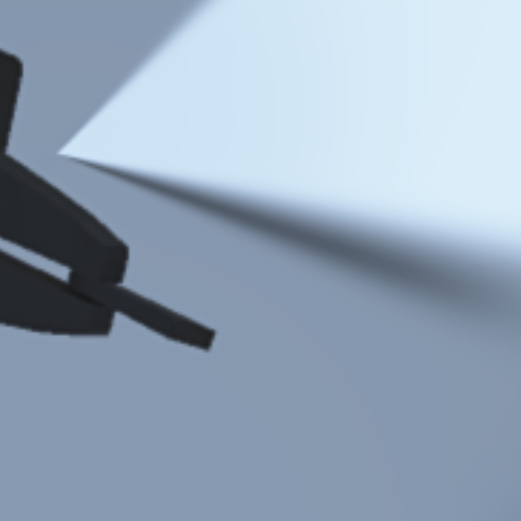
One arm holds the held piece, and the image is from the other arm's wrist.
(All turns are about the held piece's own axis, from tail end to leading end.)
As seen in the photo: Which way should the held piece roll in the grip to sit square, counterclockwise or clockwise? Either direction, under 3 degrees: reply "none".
counterclockwise
